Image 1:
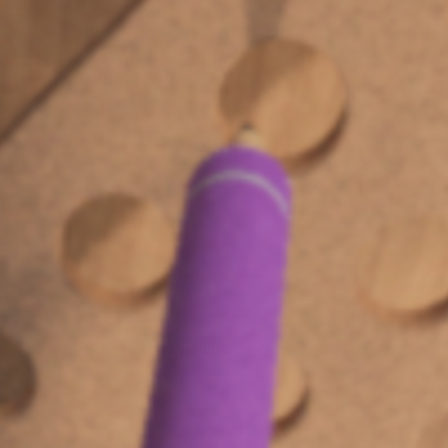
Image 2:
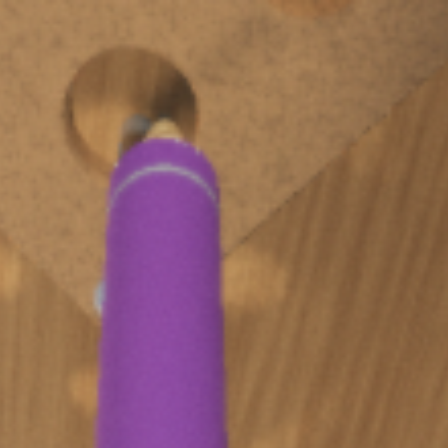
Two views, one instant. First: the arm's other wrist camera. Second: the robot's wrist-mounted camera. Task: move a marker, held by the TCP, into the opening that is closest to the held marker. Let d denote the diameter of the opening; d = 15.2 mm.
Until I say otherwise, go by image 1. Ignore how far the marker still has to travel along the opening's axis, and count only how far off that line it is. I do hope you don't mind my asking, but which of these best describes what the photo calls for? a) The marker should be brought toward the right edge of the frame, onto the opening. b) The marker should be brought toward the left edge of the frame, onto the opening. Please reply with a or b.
a
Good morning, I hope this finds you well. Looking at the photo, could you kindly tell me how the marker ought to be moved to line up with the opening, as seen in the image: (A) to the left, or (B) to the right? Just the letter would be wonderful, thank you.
B
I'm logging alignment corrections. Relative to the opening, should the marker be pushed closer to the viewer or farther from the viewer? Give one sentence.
It should be pushed closer to the viewer.
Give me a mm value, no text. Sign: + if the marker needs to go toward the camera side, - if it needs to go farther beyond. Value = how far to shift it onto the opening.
1.2
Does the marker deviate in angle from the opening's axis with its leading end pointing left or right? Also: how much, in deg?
right, 2 degrees
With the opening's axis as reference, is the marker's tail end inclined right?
no
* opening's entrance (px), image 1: (280, 110)
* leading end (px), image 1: (248, 127)
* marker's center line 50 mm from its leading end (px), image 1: (215, 365)
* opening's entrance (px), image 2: (133, 121)
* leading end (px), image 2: (164, 119)
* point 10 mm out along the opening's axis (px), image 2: (129, 163)
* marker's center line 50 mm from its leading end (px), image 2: (162, 366)
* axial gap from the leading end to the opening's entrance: 2.0 mm
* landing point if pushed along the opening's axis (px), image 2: (165, 111)
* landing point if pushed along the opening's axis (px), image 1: (248, 120)
